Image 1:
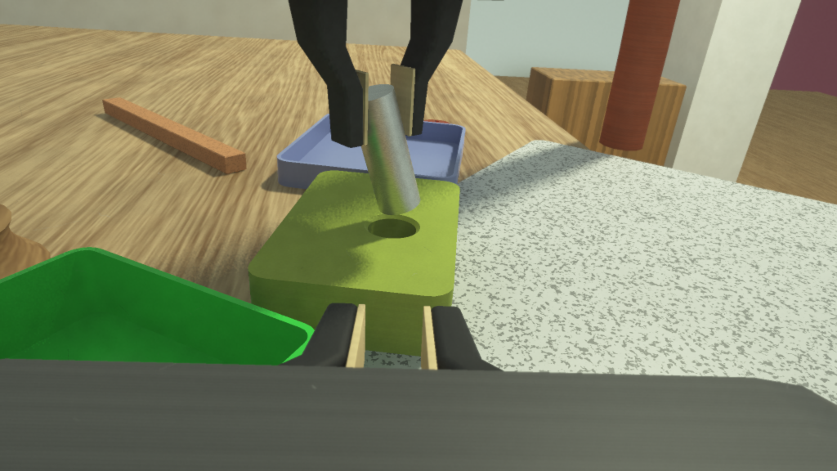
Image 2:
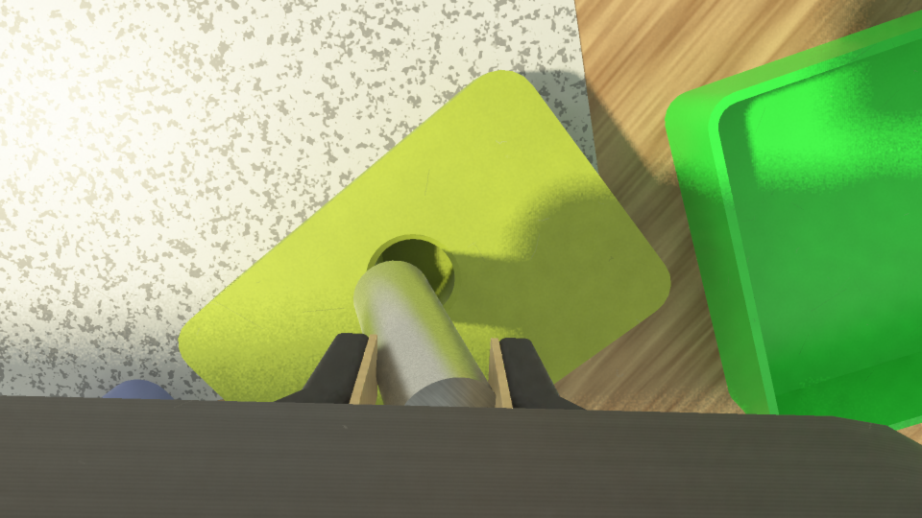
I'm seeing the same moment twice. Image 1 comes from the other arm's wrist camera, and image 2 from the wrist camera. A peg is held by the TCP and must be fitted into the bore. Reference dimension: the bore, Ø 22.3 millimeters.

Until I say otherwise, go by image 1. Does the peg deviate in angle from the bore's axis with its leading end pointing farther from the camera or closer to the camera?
Farther
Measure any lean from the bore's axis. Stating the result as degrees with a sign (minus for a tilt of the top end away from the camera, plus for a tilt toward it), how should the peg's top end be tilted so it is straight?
-6.5°
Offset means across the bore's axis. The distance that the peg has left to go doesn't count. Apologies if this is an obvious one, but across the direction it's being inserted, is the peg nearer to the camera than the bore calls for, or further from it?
further
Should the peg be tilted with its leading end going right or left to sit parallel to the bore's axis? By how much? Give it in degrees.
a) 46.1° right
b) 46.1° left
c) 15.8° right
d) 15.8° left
d
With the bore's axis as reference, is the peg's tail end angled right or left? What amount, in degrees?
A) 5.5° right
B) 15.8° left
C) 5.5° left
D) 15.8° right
B
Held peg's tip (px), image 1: (399, 203)
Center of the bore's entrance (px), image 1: (392, 225)
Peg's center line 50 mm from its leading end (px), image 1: (372, 98)
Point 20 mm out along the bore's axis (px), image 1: (394, 184)
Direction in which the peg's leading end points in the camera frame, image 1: [0.20, 0.82, 0.54]
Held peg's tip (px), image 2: (392, 296)
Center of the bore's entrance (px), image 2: (413, 280)
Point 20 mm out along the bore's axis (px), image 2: (409, 307)
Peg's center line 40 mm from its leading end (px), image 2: (431, 384)
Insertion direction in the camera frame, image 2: [-0.03, -0.28, 0.96]
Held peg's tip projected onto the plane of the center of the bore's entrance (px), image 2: (395, 284)
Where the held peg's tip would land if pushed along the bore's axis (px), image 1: (398, 221)
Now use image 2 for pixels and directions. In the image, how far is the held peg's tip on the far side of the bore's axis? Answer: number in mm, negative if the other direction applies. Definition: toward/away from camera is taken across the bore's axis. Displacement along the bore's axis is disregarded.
2
